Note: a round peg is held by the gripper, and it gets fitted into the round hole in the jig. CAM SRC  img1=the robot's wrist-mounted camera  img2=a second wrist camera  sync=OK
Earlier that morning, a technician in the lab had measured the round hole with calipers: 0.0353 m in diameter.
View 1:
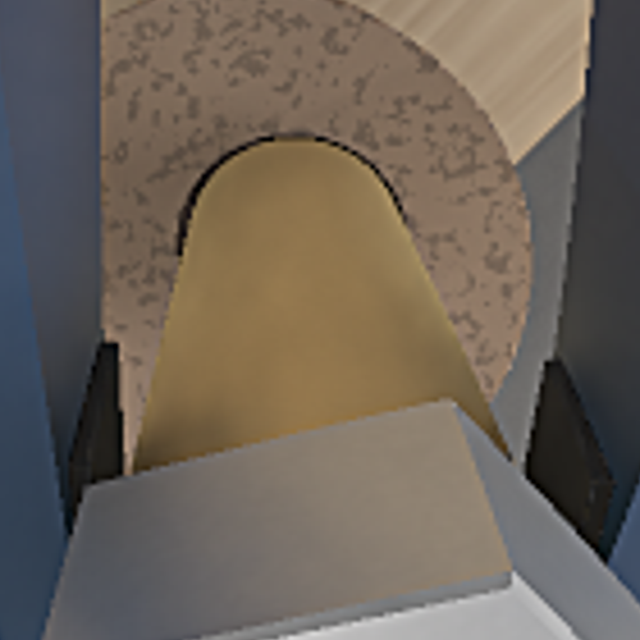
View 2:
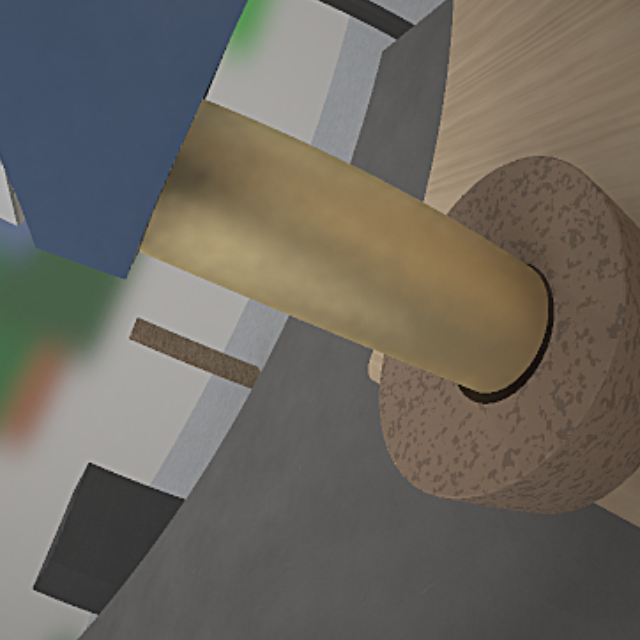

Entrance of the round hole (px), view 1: [292, 245]
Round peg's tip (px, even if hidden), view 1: [294, 236]
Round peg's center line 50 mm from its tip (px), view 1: [305, 346]
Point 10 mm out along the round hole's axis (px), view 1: [294, 262]
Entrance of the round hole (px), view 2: [499, 331]
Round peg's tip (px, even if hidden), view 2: [503, 329]
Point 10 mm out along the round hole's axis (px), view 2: [475, 319]
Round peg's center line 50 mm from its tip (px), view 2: [348, 253]
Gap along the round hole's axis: 0.1 mm
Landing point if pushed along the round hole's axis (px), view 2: [504, 329]
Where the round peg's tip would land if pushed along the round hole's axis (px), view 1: [294, 236]
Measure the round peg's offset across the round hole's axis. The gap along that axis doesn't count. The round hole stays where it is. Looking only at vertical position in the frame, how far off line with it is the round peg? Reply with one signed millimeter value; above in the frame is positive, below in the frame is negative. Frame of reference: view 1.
+1.4 mm
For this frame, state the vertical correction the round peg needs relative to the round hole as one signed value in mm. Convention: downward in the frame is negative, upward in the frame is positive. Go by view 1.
-1.4 mm
